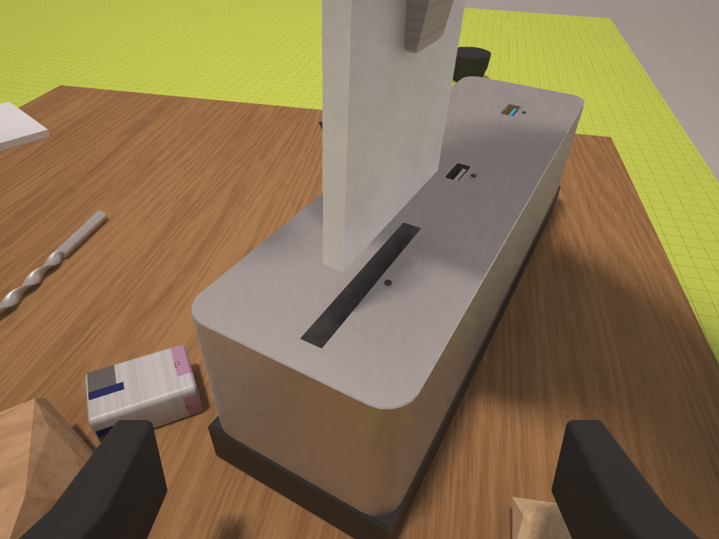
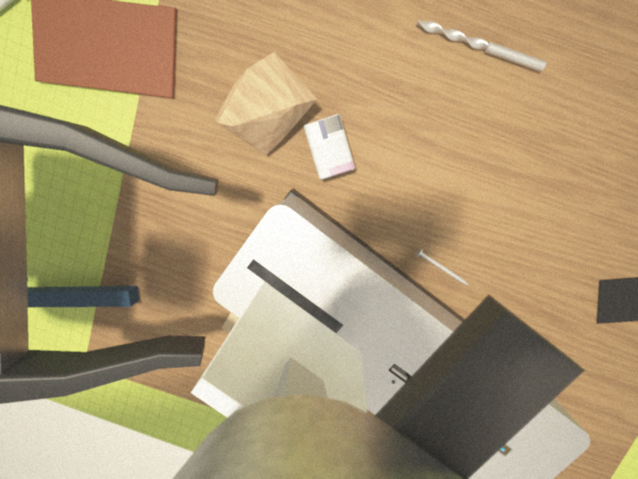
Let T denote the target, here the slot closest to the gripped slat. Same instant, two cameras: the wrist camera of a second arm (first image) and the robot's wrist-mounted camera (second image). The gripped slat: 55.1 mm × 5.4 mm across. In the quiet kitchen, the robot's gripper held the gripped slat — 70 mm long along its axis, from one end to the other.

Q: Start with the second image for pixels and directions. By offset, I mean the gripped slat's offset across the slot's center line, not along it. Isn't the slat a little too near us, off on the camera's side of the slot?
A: No

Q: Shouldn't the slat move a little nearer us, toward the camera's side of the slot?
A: Yes

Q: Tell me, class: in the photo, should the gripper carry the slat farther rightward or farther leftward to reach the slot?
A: It should carry it farther leftward.

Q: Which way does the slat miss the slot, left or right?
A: right

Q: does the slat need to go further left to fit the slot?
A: yes
